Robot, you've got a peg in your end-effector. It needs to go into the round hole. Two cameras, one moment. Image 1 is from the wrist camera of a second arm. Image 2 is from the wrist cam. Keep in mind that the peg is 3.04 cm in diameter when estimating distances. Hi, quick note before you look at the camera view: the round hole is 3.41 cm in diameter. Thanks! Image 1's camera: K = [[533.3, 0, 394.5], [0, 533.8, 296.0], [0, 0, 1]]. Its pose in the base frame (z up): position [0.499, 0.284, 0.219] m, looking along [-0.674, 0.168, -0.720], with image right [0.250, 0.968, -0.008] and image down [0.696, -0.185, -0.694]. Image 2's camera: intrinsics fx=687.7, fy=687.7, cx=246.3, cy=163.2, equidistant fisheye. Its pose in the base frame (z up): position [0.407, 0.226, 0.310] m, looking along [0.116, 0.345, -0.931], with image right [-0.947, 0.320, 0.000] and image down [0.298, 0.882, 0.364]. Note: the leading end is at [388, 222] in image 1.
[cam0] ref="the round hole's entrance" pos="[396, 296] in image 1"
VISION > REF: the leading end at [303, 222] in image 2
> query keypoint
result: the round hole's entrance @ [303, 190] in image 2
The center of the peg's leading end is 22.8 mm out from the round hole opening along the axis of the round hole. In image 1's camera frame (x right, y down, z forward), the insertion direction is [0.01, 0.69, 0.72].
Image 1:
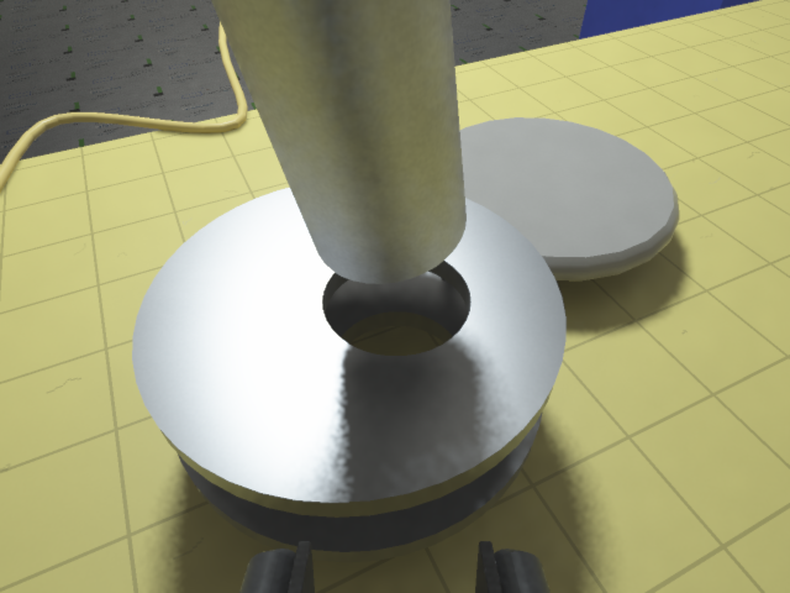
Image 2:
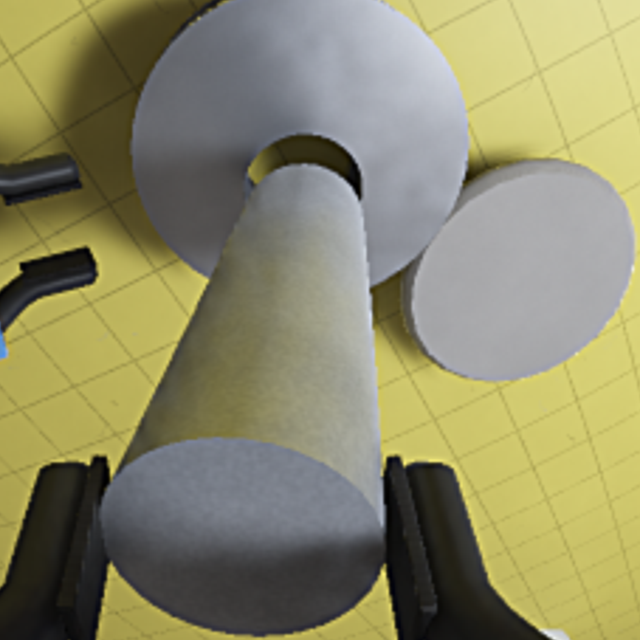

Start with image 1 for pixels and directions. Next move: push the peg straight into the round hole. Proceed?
Not yet. Tilt the peg's back end 9 degrees right and 7 degrees farther from the camera, pivoting on its leading end. Shift the peg 1 mm right and 2 mm farther from the camera. Then guide it straight in.
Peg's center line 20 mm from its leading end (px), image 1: [368, 138]
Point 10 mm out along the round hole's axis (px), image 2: [306, 205]
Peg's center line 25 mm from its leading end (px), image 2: [296, 257]
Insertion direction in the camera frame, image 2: [0.00, -0.36, 0.93]
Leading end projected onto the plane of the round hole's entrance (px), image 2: [297, 186]
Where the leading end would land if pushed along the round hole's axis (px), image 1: [390, 302]

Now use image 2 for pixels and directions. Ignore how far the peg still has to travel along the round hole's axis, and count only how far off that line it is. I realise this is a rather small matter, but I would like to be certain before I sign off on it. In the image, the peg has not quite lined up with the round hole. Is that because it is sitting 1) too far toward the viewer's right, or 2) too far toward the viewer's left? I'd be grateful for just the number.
2
